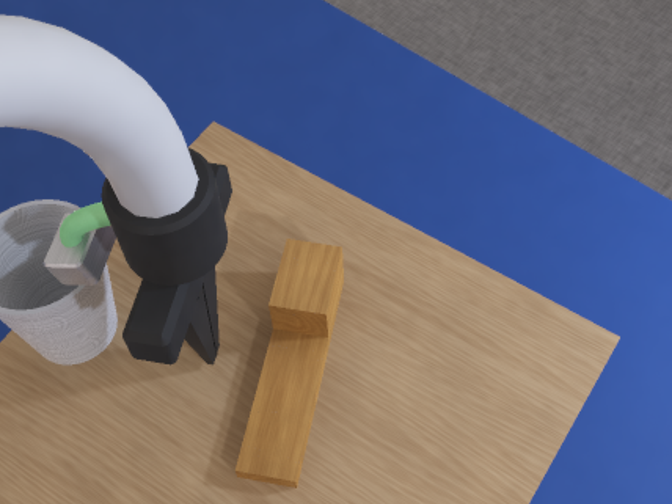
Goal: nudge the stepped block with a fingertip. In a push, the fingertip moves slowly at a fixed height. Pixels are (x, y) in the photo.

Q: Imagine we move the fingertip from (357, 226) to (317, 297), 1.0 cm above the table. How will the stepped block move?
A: It slides along with almost no turn.
